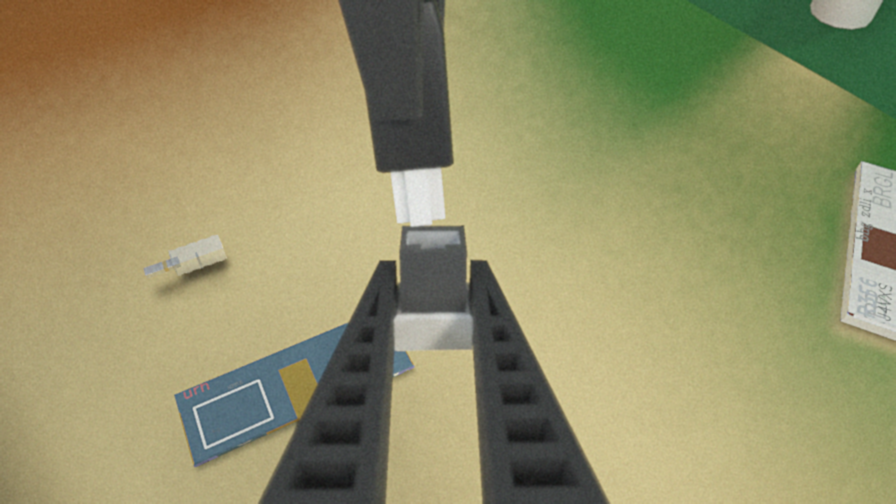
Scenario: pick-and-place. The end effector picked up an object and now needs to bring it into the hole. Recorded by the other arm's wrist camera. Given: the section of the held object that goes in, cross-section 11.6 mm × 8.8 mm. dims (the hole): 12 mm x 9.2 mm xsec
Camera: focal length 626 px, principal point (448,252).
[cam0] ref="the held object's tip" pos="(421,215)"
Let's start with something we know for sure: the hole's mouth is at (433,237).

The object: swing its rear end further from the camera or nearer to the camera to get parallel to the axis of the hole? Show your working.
Tip at (421,215)
20 mm back along its center line: (412,139)
If it were straight, that would be at (420,136)
The difference has a component of 2.3 px nearer to the camera
At about 1.17 px/mm, that's 2.3 / 1.17 = 2.0 mm
Its rear end leans asin(2.0 / 20) = 6° that way, so its tip points further from the camera
Answer: Further
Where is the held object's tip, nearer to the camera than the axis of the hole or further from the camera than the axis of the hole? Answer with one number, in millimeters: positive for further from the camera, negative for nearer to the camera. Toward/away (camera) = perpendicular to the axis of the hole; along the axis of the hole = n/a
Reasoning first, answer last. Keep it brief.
Tip at (421,215), hole at (433,237)
Gap along the axis ≈ 0.9 mm
Pushed straight in, it lands at (421,218)
Its miss has a component of 19.2 px further from the camera
Scale that way ≈ 1.67 px/mm
Offset = 19.2 / 1.67 = 11.5 mm
Answer: 11.5
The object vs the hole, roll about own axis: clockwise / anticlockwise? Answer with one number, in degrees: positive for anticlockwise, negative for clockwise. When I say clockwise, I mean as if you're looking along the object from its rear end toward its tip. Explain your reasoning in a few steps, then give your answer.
Across its tip, its midline runs from (397,217) to (444,213)
Matched to the hole, that would run from (398,217) to (444,213)
So it's rolled about 1° anticlockwise
Answer: 1
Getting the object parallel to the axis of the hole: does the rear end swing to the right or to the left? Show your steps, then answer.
Tip at (421,215)
20 mm back along its center line: (412,139)
If it were straight, that would be at (420,136)
The difference has a component of 7.3 px to the left
At about 4.3 px/mm, that's 7.3 / 4.3 = 1.7 mm
Its rear end leans asin(1.7 / 20) = 5° that way, so its tip points to the right
Answer: Right
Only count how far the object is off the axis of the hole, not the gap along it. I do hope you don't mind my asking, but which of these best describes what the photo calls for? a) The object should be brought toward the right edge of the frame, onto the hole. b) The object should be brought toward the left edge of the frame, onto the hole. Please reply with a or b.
a
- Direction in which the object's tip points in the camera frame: [0.07, 0.85, 0.52]
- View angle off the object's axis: 62 deg
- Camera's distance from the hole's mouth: 14.5 cm
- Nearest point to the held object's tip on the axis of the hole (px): (433,234)
